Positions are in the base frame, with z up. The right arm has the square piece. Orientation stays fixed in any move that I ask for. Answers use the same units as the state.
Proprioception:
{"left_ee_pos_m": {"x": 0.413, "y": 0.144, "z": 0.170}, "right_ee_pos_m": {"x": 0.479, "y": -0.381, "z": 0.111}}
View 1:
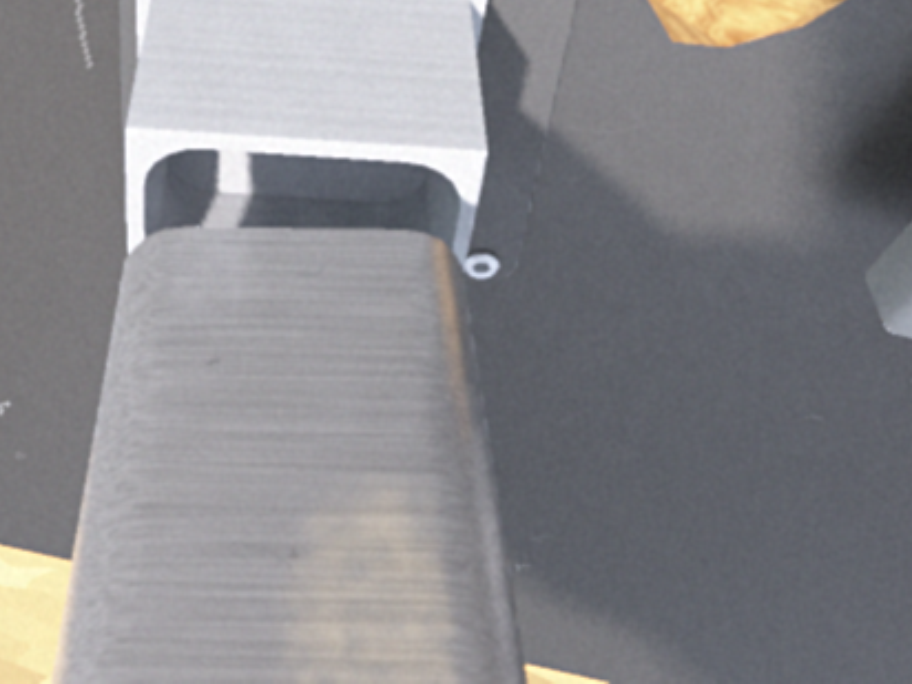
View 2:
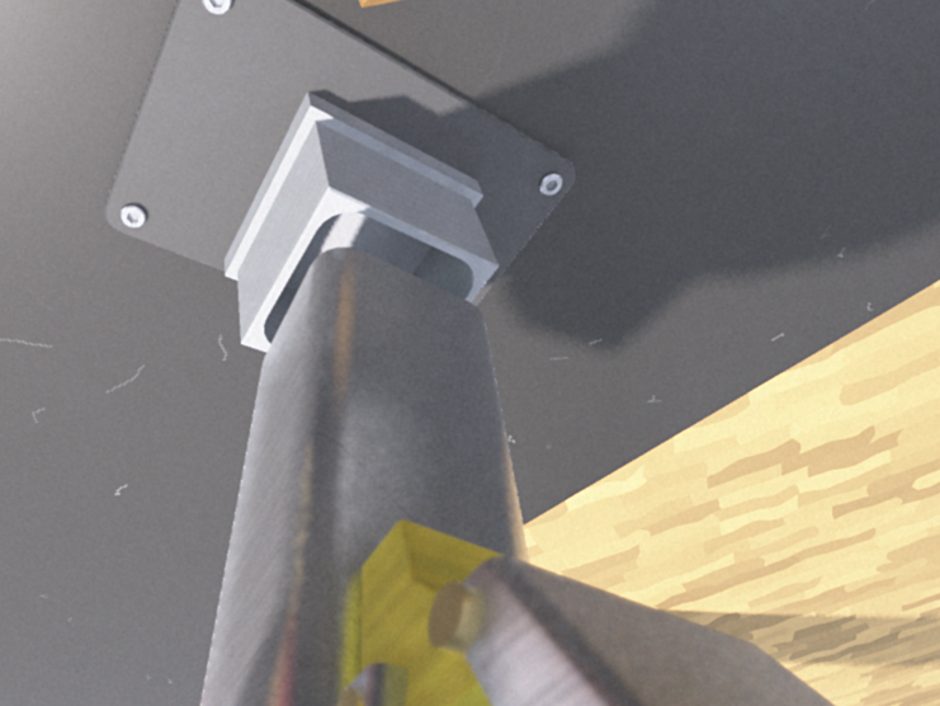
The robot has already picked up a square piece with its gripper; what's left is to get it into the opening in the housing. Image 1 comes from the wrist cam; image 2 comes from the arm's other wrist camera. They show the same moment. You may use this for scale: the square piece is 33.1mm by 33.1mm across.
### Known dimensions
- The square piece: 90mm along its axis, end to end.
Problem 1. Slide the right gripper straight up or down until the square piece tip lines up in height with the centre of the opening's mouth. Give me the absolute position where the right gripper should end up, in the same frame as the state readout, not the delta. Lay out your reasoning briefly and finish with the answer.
Now at {"x": 0.479, "y": -0.381, "z": 0.111}
Move by {"x": 0.000, "y": 0.000, "z": -0.013}
x: 0.479 + 0.000 = 0.479
y: -0.381 + 0.000 = -0.381
z: 0.111 - 0.013 = 0.098
Answer: {"x": 0.479, "y": -0.381, "z": 0.098}
